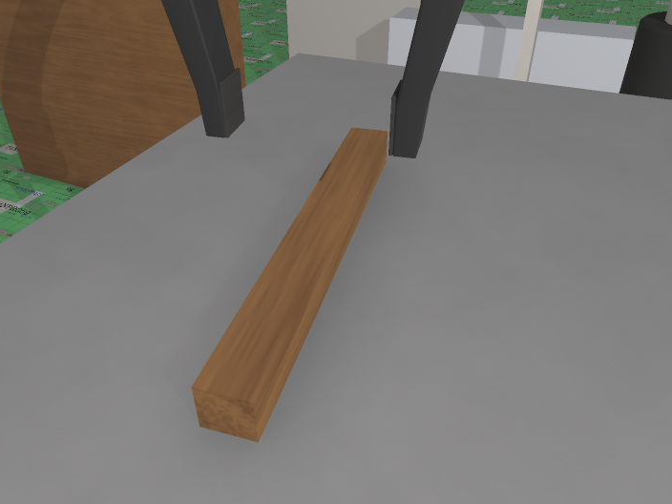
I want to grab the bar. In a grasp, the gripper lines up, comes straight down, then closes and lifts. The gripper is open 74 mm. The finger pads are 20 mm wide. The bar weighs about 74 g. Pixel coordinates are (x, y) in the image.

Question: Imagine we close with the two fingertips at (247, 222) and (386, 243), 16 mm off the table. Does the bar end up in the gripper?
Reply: Yes
